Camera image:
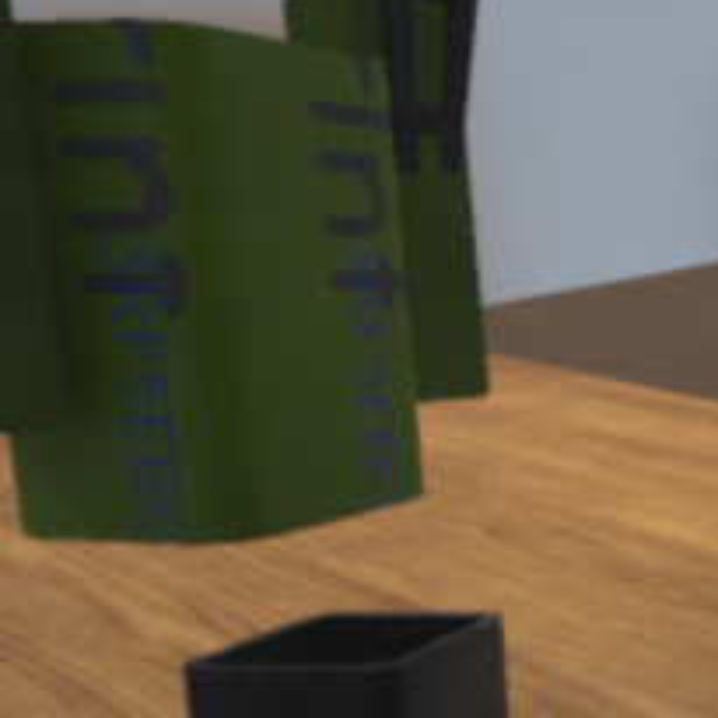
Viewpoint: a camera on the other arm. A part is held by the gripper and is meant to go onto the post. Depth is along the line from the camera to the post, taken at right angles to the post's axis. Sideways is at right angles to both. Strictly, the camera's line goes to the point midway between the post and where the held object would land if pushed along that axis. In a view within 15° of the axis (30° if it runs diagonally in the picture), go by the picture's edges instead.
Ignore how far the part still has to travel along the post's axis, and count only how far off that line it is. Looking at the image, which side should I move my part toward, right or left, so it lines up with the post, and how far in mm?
Right, 7.0 mm

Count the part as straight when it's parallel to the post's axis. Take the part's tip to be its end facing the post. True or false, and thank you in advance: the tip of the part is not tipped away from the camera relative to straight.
False

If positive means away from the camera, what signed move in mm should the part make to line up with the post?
-8.3 mm
